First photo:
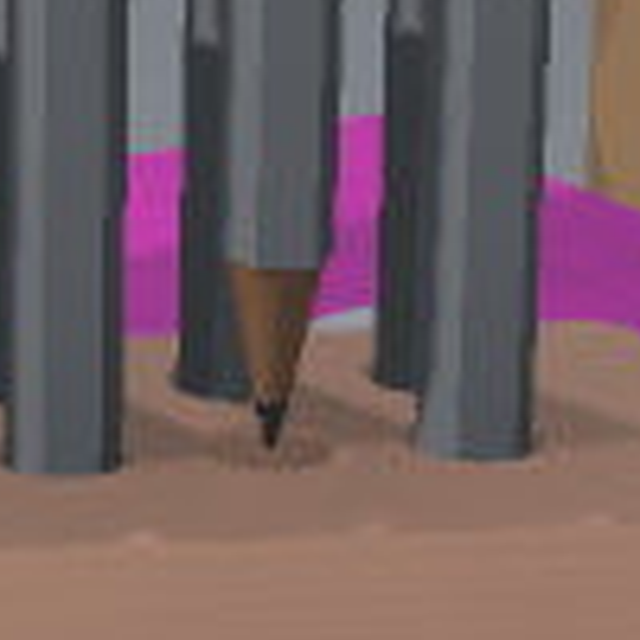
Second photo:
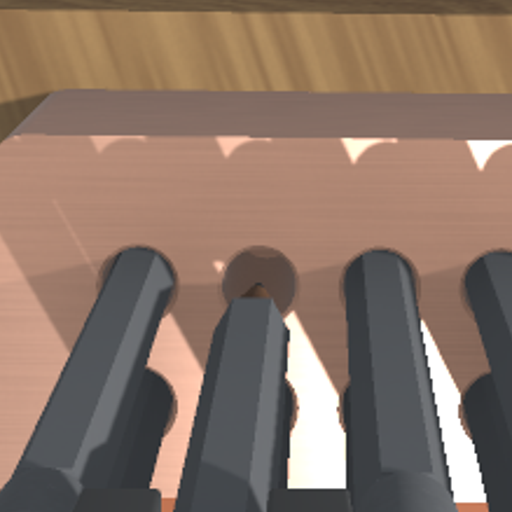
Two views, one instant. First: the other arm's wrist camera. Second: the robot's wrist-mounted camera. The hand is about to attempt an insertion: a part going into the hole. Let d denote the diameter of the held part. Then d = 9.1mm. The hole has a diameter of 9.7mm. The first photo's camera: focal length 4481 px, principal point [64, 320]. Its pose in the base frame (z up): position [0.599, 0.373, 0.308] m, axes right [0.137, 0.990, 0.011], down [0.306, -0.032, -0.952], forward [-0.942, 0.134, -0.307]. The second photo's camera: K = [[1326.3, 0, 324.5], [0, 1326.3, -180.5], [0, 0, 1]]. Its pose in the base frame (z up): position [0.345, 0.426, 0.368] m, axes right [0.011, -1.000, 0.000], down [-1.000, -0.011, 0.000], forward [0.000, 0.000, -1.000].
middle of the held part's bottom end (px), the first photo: [270, 445]
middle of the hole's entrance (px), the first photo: [269, 446]
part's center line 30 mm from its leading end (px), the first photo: [281, 62]
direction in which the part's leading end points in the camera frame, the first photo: [-0.01, 0.95, 0.31]
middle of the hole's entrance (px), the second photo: [258, 286]
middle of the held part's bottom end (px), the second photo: [258, 285]
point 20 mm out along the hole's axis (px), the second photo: [250, 347]
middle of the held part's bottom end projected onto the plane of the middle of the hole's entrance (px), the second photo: [258, 285]
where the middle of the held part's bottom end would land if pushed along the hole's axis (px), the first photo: [270, 446]
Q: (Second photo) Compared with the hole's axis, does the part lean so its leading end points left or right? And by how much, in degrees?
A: 0°
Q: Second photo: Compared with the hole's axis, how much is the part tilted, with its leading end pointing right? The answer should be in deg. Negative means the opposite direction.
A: 0
